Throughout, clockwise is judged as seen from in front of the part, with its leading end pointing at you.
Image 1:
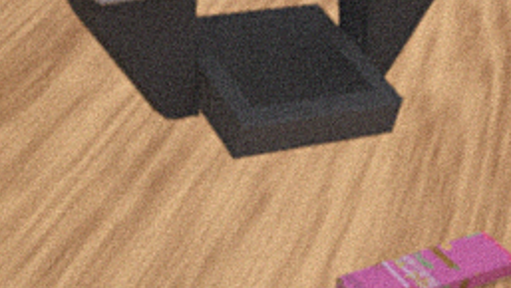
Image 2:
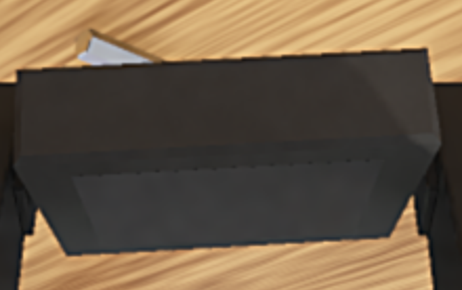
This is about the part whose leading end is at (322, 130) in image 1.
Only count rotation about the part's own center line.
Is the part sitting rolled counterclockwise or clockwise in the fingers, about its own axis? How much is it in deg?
3° clockwise
